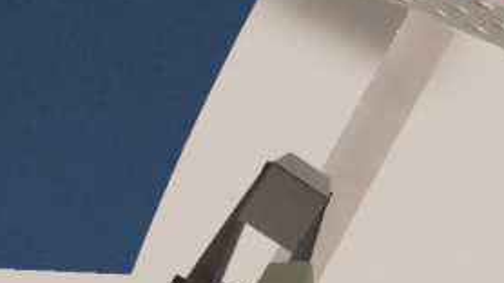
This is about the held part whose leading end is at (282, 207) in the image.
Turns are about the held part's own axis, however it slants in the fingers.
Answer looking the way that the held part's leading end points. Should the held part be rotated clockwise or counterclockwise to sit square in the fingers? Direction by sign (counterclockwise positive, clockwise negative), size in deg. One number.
-7

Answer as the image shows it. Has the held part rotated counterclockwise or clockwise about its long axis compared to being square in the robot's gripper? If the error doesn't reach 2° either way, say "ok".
clockwise

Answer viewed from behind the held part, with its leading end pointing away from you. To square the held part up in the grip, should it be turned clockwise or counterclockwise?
clockwise

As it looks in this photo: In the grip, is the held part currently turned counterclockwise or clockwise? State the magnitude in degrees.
7° clockwise
